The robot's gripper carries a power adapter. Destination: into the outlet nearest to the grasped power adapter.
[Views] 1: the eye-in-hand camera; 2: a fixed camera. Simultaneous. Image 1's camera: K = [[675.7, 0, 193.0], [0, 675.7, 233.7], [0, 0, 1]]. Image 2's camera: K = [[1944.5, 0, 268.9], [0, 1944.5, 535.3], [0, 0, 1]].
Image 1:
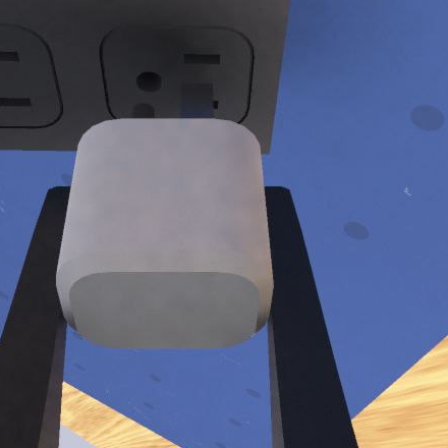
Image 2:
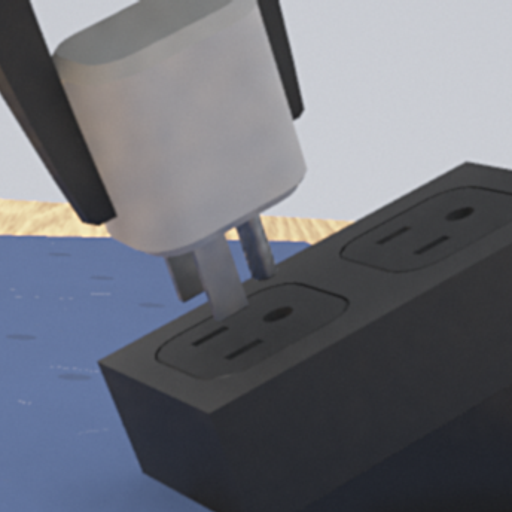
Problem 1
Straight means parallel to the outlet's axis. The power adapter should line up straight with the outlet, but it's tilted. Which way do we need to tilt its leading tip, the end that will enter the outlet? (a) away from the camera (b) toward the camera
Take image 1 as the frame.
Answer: b
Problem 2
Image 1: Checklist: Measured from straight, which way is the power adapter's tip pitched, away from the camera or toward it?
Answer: The tip is pitched 6° away from the camera.
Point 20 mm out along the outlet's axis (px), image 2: [212, 226]
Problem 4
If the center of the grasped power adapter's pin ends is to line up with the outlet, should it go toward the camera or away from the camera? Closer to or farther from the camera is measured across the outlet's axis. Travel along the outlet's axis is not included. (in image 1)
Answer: Toward
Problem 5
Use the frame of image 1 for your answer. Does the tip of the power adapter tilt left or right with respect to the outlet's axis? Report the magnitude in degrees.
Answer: Left, 1°
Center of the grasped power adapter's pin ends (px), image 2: [238, 290]
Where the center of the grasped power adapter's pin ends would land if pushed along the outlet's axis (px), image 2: [250, 325]
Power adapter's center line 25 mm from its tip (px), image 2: [194, 163]
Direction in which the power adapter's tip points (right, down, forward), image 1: [0.00, -0.75, 0.66]
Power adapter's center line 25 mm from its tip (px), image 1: [169, 197]
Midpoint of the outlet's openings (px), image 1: [177, 82]
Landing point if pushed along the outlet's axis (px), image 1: [173, 87]
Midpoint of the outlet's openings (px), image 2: [250, 329]
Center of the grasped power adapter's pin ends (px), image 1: [172, 110]
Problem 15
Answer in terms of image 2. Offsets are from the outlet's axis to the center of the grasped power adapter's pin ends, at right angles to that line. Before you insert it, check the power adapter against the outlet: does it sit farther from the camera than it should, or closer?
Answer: Farther
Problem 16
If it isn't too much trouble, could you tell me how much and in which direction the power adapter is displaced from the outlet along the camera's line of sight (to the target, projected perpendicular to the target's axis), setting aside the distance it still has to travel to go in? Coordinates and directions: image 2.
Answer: 2 mm away from the camera
